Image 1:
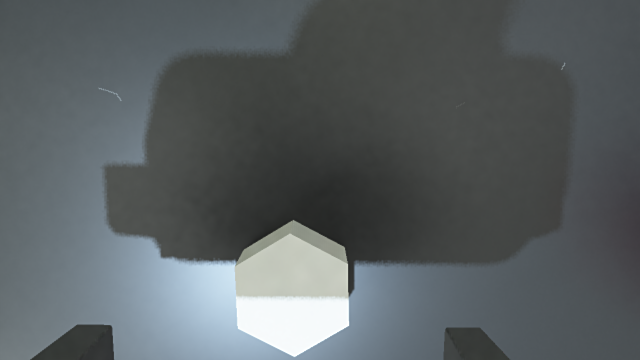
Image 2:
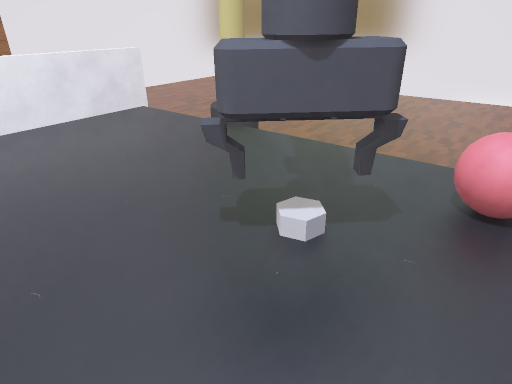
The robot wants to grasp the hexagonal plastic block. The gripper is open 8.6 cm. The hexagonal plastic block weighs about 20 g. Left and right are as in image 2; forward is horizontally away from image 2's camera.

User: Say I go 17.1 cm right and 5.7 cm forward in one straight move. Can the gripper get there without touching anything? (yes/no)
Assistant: no
